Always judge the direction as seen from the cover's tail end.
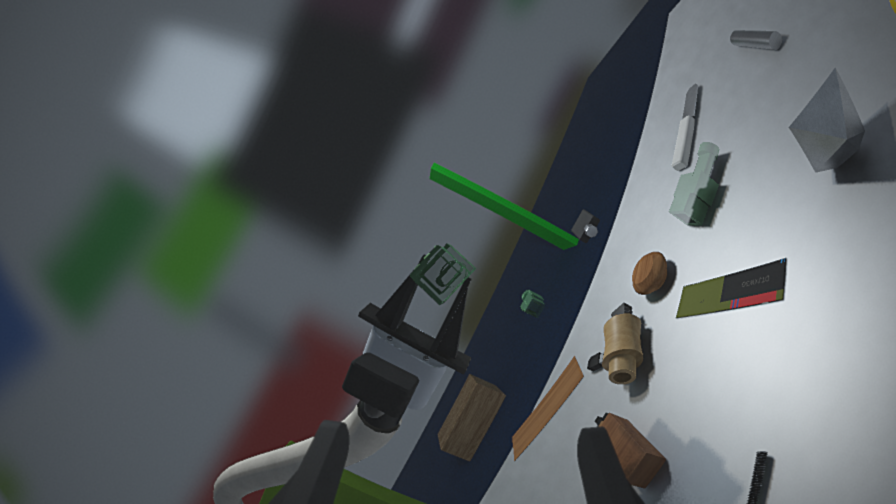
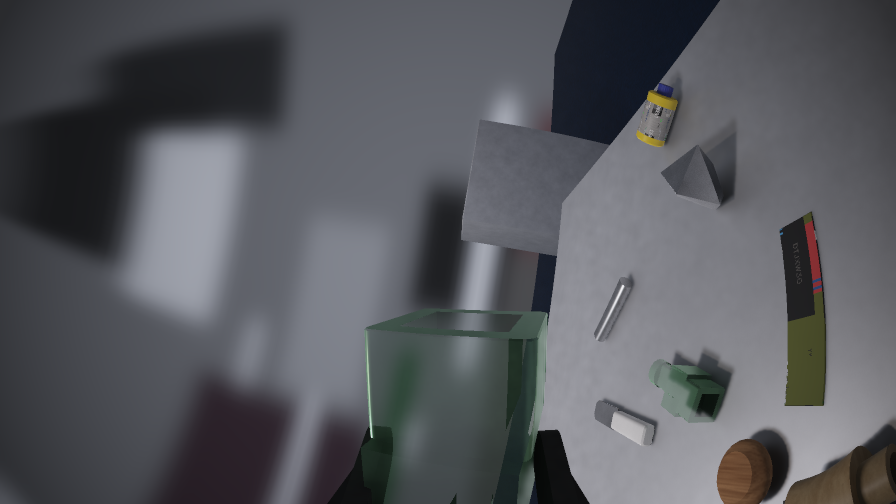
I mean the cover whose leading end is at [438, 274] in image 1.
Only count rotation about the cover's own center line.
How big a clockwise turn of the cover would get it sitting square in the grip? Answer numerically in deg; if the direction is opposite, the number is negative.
15
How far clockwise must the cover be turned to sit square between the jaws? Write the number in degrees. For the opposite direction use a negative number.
15
